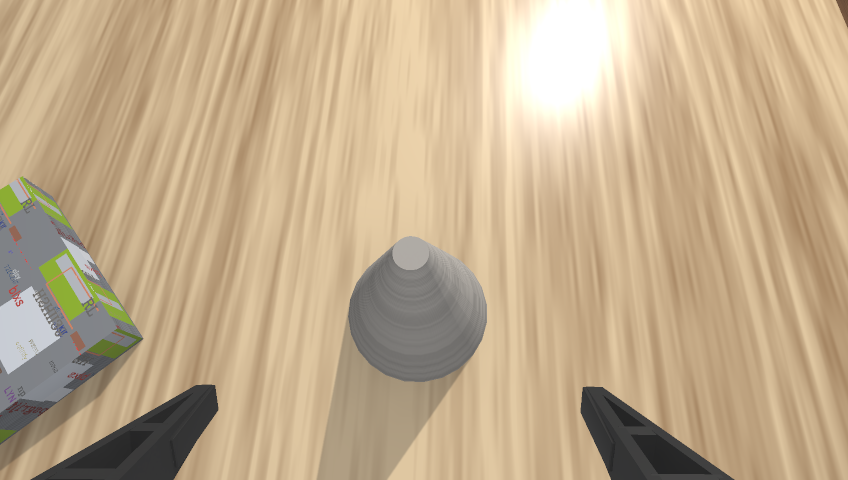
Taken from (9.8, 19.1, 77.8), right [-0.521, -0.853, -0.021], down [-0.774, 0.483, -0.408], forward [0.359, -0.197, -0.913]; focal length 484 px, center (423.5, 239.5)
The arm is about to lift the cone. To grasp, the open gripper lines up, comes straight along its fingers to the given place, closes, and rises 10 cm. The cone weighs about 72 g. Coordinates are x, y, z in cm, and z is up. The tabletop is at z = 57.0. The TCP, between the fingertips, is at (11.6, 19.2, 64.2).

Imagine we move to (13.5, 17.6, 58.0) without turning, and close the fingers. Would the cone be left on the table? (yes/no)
yes

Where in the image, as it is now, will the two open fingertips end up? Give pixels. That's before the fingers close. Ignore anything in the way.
(300, 350) and (540, 350)

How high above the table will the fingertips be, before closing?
1.0 cm
